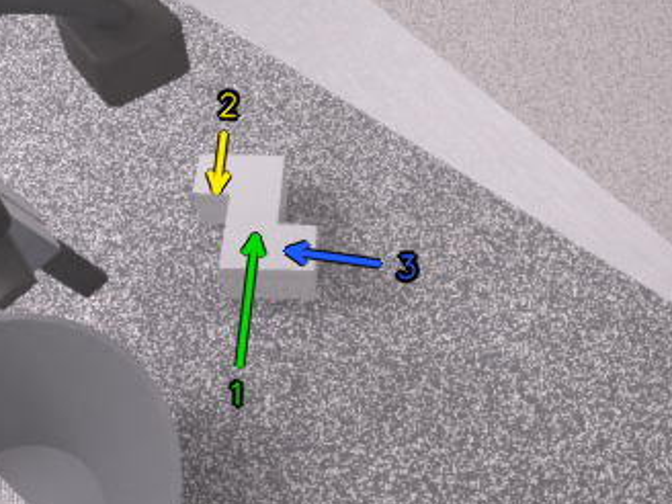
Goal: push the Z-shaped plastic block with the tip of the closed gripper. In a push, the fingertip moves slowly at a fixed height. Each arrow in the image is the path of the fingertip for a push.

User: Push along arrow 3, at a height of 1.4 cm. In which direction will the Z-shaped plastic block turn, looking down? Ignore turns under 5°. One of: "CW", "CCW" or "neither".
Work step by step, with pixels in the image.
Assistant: The push goes from (378, 263) to (288, 250).
In the image, it goes mostly left.
The center of mass is at (256, 224).
The push's line passes below the center of mass.
Pushing left, below the center of mass, turns it clockwise.
Answer: CW
